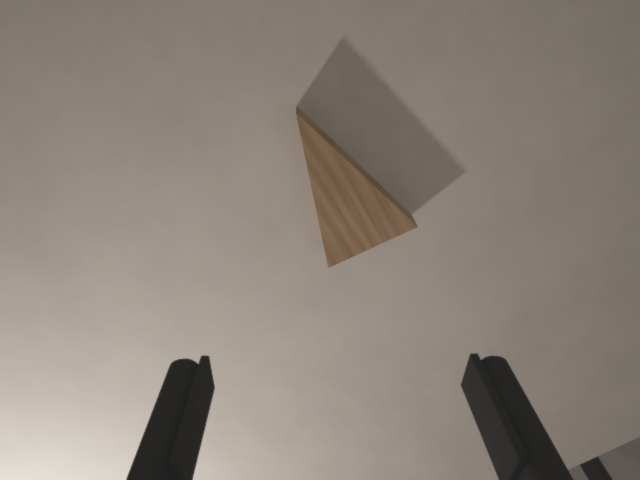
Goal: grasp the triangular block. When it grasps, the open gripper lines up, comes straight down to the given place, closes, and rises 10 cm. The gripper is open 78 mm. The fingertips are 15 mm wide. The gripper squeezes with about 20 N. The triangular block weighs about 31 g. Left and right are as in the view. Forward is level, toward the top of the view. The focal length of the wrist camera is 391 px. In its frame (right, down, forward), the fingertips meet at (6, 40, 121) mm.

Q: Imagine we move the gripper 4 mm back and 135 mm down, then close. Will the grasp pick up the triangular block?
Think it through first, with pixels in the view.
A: Open fingertips: (259, 197) and (387, 197)
Their height above the table: 9 mm
Way in: a finger hits the triangular block at (391, 201).
Answer: No.

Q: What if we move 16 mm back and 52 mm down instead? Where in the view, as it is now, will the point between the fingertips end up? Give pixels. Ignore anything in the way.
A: (330, 301)

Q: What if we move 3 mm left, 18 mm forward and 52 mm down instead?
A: (323, 235)

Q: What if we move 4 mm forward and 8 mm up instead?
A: (342, 383)
